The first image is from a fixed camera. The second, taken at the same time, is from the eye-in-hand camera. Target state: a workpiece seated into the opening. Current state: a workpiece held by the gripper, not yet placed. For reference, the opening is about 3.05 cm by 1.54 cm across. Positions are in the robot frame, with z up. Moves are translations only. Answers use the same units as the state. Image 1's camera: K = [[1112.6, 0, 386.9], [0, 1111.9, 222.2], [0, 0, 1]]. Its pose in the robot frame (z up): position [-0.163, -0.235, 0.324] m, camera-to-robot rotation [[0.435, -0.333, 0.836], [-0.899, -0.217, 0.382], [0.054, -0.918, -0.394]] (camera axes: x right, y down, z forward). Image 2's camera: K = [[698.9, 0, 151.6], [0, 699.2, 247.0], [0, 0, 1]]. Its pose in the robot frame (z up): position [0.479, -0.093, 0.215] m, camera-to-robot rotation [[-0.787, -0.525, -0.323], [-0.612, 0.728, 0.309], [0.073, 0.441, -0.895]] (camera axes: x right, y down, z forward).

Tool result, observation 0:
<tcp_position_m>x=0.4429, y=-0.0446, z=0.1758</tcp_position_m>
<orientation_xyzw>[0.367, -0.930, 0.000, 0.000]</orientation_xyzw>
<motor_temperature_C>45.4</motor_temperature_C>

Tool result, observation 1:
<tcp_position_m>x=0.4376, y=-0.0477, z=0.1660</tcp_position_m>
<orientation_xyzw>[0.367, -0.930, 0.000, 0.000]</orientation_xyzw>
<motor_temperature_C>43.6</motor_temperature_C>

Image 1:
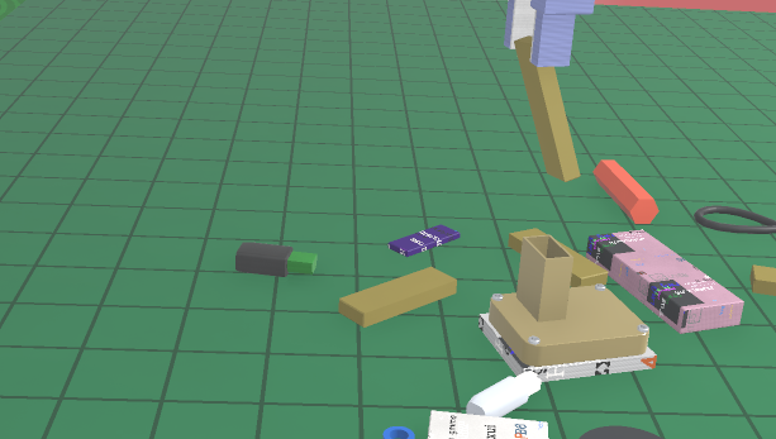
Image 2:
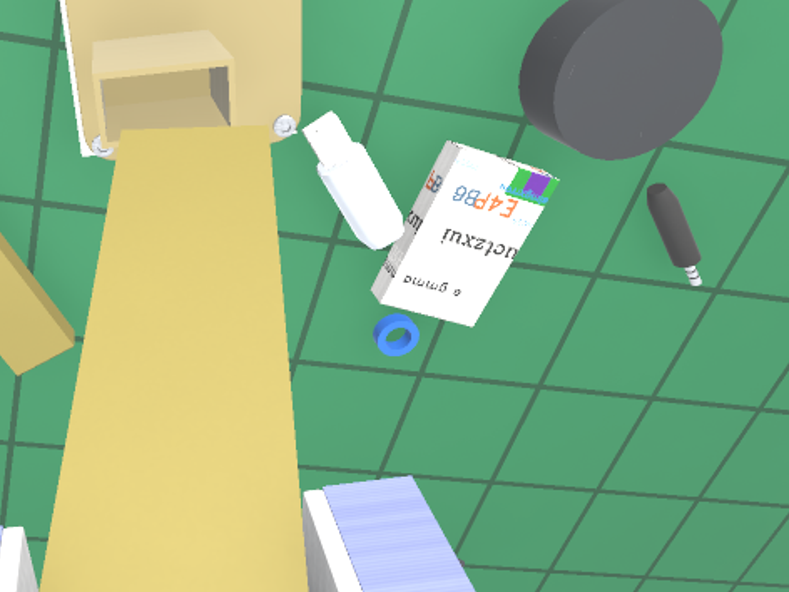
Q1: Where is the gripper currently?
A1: x=0.4376, y=-0.0477, z=0.1660

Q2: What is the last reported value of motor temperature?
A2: 43.6 C

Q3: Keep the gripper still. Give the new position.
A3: x=0.4376, y=-0.0477, z=0.1660

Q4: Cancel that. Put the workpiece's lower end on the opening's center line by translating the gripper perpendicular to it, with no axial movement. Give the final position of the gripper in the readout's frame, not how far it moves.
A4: x=0.4357, y=-0.0439, z=0.1660
